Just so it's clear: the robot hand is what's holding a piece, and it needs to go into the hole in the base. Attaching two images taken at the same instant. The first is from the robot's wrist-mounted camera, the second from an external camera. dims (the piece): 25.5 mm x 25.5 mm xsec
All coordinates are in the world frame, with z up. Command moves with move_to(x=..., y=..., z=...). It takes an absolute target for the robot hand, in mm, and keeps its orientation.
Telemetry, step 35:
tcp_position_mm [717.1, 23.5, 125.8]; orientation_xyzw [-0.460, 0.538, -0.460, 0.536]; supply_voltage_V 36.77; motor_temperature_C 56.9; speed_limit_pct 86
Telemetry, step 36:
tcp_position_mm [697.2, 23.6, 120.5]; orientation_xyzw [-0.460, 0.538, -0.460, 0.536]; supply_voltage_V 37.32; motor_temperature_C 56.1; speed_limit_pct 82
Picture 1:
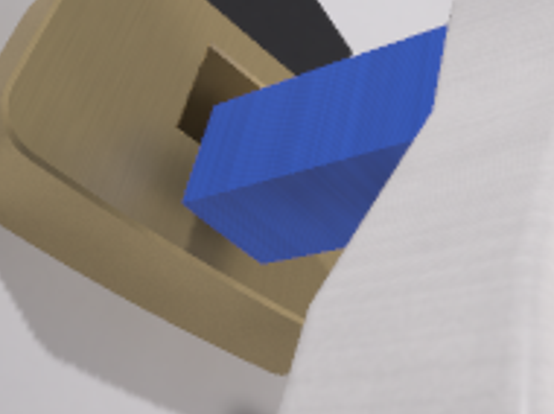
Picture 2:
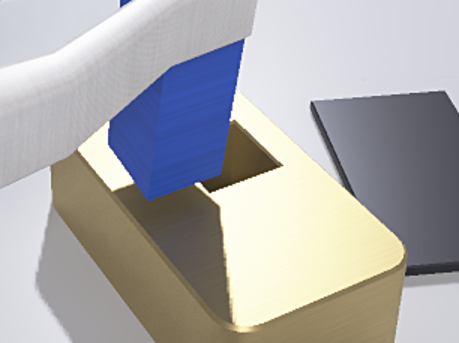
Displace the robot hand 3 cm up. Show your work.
Now at [697.2, 23.6, 120.5]
Move by [0.0, 0.0, 30.0]
x: 697.2 + 0.0 = 697.2
y: 23.6 + 0.0 = 23.6
z: 120.5 + 30.0 = 150.5
Answer: move_to(x=697.2, y=23.6, z=150.5)
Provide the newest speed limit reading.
82%
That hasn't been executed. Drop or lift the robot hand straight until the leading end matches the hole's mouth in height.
move_to(x=697.2, y=23.6, z=112.4)
